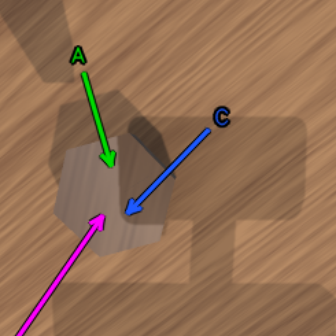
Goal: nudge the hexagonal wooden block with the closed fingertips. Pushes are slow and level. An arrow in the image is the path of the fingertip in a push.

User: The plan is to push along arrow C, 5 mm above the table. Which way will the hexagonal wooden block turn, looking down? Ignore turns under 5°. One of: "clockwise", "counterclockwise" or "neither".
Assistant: clockwise
